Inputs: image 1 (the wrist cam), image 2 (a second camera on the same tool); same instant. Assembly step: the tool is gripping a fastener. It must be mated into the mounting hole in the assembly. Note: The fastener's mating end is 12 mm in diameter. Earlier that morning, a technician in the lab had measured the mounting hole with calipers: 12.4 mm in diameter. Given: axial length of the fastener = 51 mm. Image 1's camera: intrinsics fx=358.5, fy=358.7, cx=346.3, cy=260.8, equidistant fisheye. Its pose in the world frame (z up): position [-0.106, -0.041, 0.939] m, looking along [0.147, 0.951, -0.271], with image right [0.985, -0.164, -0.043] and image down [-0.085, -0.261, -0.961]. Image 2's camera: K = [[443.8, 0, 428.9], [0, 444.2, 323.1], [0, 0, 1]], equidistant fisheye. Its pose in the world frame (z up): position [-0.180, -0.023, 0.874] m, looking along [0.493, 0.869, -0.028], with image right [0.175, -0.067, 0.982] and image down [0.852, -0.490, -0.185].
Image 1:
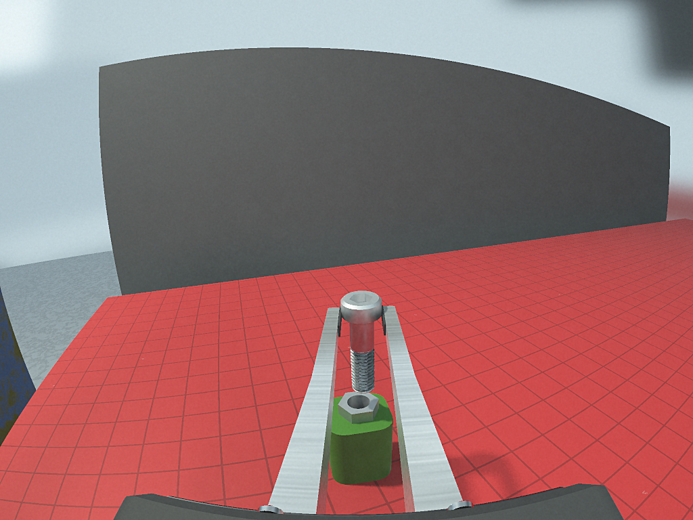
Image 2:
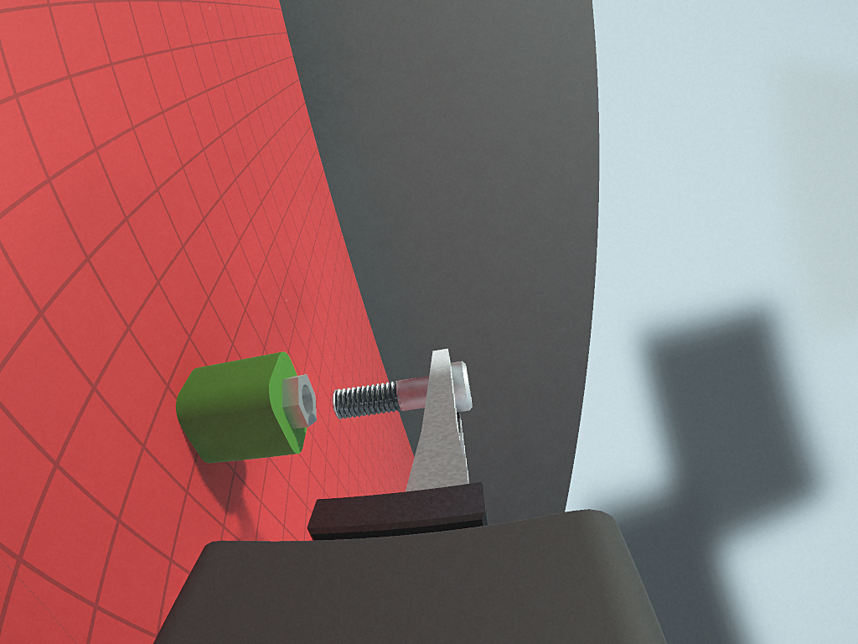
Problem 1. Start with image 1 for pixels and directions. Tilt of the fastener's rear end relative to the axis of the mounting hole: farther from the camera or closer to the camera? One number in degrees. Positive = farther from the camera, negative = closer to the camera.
-3
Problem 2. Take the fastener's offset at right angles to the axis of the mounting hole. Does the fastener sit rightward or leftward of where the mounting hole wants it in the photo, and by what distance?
Rightward, 3 mm
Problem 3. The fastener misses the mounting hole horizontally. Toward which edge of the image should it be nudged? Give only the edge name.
left
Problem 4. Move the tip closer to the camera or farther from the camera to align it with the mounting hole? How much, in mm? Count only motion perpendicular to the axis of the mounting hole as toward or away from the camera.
Farther, 3 mm
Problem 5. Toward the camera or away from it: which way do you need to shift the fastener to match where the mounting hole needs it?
Away
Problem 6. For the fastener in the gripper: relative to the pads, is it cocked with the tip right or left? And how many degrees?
0°
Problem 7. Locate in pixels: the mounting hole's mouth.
[358, 401]
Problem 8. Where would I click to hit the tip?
[363, 386]
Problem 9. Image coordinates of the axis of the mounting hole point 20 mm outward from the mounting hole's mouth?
[357, 371]
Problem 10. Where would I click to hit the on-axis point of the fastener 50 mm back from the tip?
[361, 300]
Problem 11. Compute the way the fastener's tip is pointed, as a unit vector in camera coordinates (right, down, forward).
[0.04, 0.94, 0.33]
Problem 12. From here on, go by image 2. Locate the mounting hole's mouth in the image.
[307, 399]
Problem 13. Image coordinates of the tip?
[337, 404]
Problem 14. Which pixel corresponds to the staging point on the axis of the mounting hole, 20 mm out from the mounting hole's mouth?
[355, 391]
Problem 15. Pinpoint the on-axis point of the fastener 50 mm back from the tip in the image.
[465, 385]
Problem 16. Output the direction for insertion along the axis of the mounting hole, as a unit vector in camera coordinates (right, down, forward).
[-0.98, 0.19, 0.03]
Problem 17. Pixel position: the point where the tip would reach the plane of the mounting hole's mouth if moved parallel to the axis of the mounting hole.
[308, 409]
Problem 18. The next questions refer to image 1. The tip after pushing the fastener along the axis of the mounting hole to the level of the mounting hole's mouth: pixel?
[363, 404]
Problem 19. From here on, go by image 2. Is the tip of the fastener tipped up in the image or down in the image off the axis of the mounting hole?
Up
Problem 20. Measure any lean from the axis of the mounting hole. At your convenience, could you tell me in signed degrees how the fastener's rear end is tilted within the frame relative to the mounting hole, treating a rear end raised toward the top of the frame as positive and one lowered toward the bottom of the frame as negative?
-2°
